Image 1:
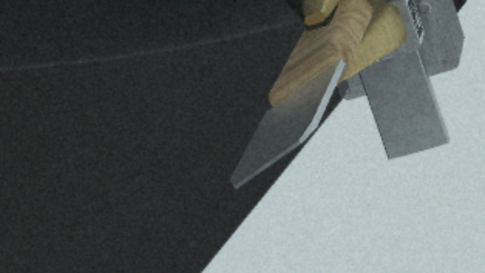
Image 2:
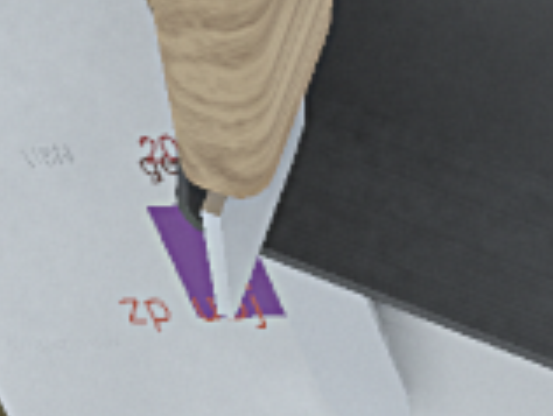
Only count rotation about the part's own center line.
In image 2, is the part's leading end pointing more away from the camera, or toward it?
Away
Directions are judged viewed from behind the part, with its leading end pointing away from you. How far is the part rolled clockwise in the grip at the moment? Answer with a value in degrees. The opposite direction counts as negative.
19
